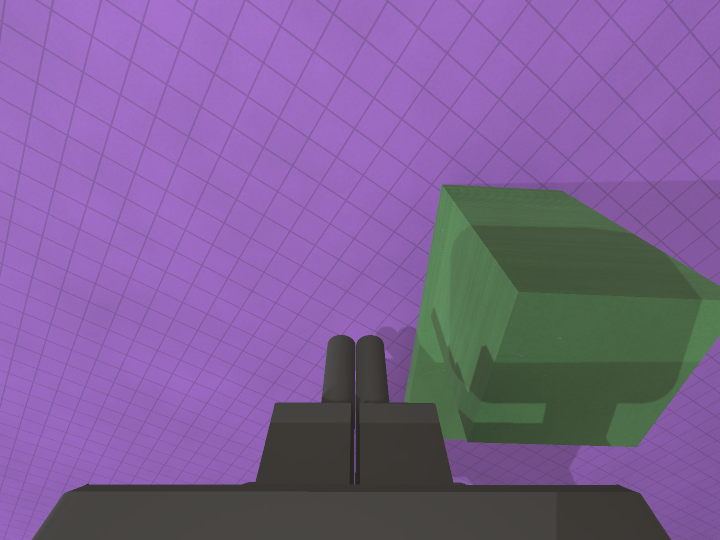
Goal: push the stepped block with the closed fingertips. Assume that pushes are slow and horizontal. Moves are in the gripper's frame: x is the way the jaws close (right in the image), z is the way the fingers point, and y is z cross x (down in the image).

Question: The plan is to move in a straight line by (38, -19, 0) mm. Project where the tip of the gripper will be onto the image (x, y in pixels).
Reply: (478, 299)

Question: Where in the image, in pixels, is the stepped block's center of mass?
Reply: (504, 316)

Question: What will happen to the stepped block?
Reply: It slides, and turns clockwise by about 10° (seen from above).

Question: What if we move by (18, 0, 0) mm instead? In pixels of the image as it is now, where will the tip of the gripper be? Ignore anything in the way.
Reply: (409, 346)

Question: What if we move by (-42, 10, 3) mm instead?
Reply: (237, 361)

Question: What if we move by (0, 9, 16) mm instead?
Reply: (355, 334)

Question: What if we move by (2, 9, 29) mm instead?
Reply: (359, 314)

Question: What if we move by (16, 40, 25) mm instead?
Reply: (389, 375)

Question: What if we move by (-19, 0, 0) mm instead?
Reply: (298, 346)
